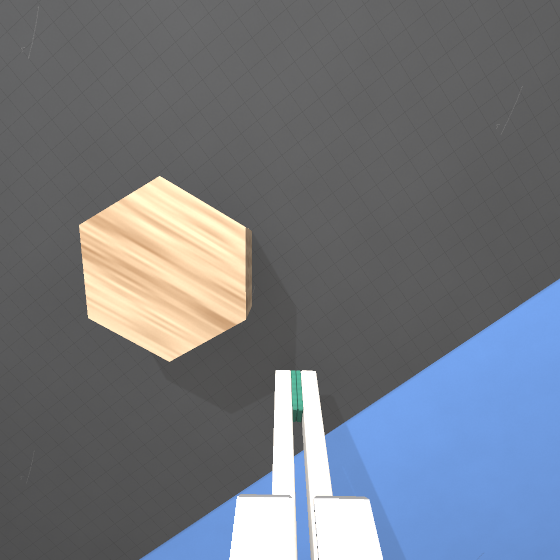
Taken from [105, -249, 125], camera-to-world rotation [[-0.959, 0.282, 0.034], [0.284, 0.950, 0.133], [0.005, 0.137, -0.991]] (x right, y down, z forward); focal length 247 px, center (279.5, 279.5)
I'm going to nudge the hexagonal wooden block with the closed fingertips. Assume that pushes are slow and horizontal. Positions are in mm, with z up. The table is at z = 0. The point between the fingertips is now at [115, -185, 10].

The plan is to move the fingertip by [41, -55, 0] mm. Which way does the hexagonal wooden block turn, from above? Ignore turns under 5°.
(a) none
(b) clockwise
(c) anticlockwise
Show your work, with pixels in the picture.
The push goes from [295, 376] to [180, 294].
In the picture, it goes mostly left.
The center of mass is at [176, 270].
The push's line passes below the center of mass.
Pushing left, below the center of mass, turns it clockwise.
Answer: b
